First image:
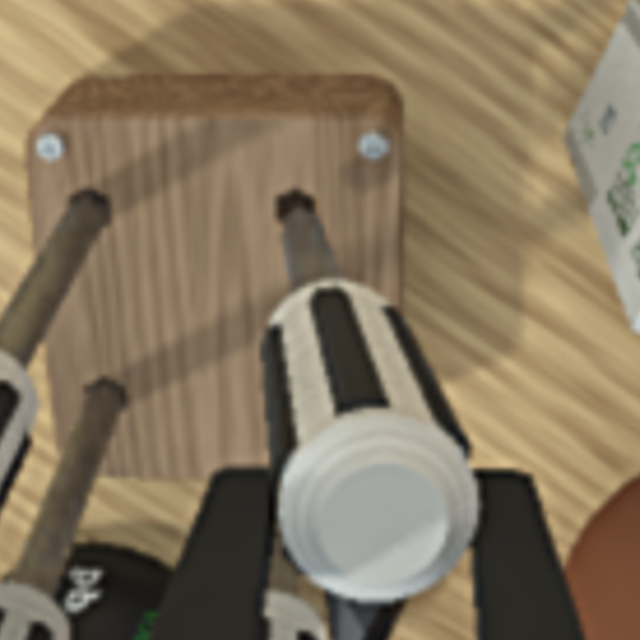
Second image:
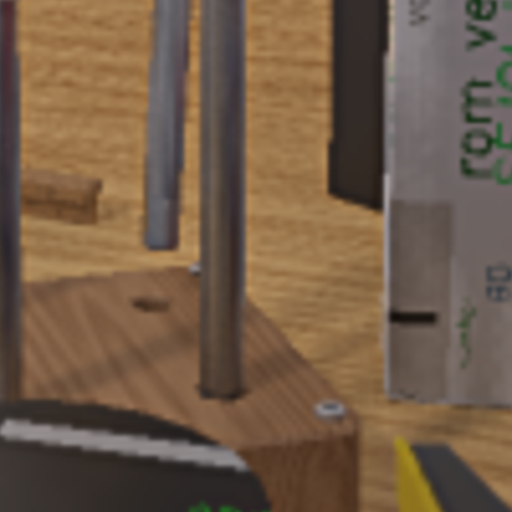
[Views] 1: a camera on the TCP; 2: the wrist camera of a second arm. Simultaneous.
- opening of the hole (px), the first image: (296, 210)
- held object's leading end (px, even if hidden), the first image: (300, 227)
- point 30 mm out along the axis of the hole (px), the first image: (283, 274)
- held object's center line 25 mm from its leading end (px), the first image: (307, 254)
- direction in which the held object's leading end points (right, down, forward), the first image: [-0.12, -0.21, 0.97]
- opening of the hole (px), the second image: (153, 303)
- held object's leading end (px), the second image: (159, 248)
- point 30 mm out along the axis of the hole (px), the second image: (152, 152)
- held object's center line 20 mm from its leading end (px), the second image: (164, 144)
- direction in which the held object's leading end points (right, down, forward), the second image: [-0.06, 1.00, -0.06]
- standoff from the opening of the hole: 11 mm
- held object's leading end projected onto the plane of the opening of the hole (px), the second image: (159, 301)
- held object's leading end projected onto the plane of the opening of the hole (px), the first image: (304, 206)

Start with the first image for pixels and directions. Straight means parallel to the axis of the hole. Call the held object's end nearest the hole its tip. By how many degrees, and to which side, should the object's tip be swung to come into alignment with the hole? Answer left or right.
4 degrees, right

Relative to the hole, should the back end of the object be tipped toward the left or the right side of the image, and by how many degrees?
Toward the left side, 4 degrees

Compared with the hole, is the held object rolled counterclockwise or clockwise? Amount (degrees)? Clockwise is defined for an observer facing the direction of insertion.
Unclear from this view: somewhere between 7 deg clockwise and 21 deg counterclockwise. A closer look or another angle would help.

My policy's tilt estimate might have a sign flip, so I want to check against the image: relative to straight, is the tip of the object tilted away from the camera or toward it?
The tip is tilted away from the camera.

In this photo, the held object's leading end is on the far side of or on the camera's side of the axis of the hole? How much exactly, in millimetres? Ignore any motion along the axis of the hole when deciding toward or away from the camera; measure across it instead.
1 mm to the camera's side

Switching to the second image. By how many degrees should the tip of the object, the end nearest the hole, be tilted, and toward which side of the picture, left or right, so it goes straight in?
3° to the right

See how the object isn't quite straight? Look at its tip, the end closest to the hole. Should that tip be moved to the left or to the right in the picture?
Right
